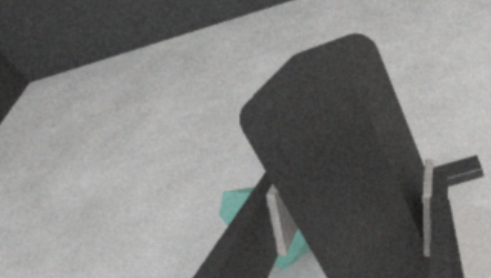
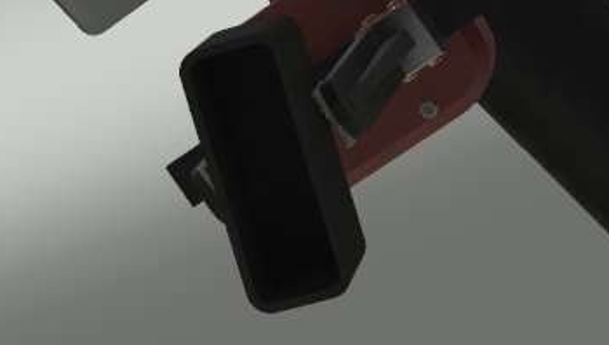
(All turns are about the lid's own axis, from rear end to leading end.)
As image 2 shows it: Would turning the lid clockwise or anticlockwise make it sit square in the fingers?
Anticlockwise
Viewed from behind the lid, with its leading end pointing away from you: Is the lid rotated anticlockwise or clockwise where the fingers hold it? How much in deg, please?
Anticlockwise, 18°
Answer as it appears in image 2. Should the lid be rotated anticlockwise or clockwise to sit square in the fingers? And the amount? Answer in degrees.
Anticlockwise, 18°
